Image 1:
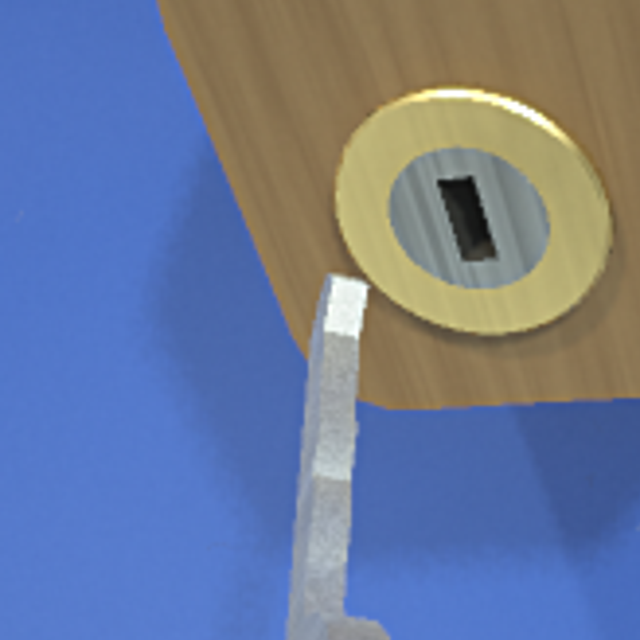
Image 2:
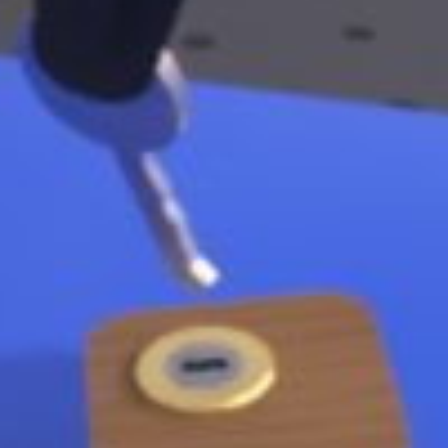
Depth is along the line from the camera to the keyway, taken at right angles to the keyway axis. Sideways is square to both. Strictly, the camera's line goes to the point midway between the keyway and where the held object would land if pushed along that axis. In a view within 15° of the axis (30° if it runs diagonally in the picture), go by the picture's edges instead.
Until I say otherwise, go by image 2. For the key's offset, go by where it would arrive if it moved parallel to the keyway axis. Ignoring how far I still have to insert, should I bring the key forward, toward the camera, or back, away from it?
I should bring it forward.
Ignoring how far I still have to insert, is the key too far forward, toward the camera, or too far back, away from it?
It's too far back.
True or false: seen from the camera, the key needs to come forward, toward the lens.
True
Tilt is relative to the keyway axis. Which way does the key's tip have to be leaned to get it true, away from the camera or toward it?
Toward
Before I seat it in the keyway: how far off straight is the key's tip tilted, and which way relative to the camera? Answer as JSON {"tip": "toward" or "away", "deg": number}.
{"tip": "away", "deg": 12}
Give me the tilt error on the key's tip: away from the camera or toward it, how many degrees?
Away from the camera, 12°
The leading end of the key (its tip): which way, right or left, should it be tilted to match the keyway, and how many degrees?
Left, 15°
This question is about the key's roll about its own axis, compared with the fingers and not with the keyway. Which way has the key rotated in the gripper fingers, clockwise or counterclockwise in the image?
Clockwise
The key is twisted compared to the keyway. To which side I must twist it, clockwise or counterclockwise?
Counterclockwise
